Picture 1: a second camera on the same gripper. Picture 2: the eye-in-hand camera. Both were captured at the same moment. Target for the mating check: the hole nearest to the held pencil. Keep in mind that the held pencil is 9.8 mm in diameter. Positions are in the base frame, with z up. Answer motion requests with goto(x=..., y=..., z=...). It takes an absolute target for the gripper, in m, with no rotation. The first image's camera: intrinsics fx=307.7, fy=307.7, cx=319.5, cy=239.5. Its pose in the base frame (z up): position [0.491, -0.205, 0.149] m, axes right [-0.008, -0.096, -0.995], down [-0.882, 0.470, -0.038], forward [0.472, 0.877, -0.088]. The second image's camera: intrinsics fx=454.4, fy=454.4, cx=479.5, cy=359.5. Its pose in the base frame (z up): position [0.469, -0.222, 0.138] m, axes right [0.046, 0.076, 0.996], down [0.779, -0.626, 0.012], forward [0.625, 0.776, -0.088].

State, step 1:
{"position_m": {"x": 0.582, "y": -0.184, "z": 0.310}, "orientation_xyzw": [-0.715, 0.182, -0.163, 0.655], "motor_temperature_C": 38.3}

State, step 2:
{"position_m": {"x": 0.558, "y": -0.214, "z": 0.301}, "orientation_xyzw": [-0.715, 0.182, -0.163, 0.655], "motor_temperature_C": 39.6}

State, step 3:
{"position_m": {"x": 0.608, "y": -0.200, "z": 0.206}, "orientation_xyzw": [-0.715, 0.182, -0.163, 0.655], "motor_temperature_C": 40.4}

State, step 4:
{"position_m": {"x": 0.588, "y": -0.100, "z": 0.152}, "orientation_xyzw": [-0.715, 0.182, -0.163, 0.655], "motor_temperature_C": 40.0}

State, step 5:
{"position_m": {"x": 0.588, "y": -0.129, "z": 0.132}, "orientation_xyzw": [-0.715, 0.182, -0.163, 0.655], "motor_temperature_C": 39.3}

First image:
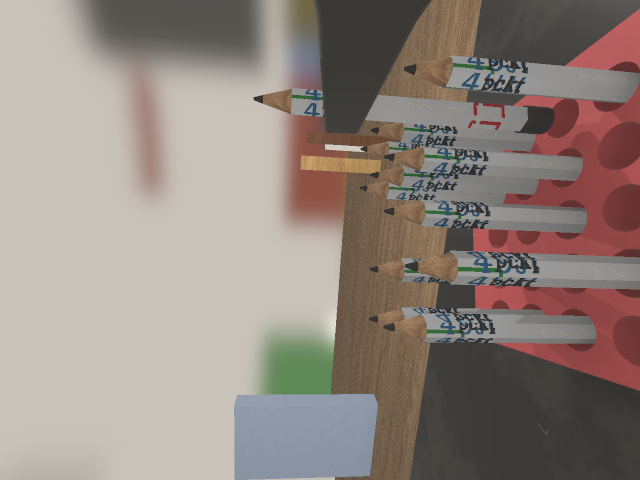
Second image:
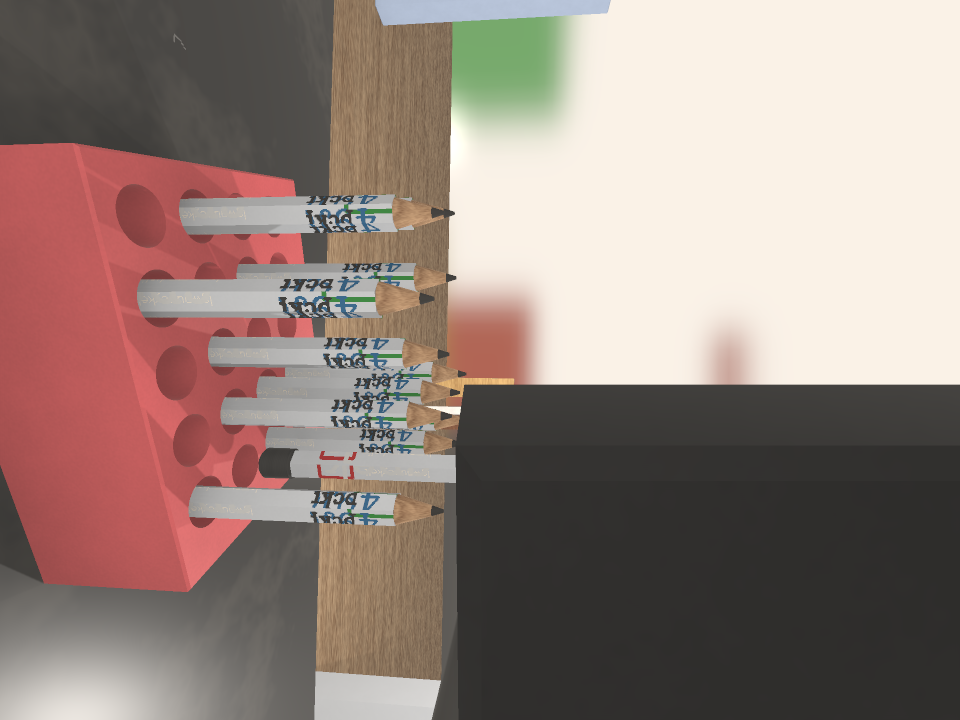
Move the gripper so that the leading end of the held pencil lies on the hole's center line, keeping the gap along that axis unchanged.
goto(x=0.591, y=-0.128, z=0.132)

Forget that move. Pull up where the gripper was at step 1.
{"x": 0.582, "y": -0.184, "z": 0.310}
